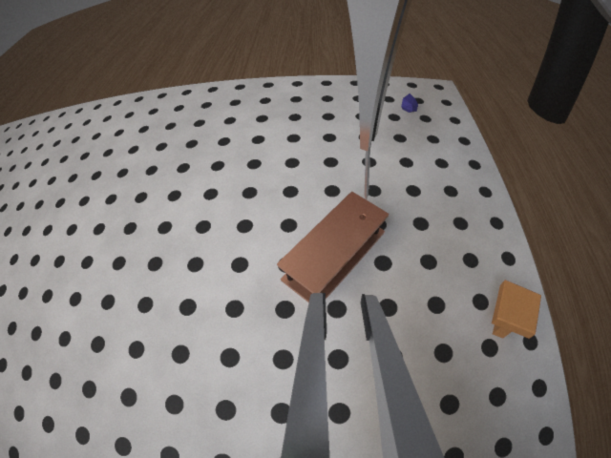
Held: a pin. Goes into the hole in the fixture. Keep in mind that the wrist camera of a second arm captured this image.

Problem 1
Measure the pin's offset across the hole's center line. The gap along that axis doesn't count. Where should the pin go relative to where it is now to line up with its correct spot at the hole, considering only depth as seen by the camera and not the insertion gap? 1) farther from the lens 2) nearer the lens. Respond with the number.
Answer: 2

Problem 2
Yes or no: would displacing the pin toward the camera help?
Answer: Yes

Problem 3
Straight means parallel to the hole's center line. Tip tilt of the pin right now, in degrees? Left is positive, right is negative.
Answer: -4°

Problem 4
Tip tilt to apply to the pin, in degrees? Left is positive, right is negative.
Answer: +4°

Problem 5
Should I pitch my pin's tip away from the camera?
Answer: Yes.

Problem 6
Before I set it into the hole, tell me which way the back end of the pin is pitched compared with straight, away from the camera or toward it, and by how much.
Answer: Away from the camera by 10°
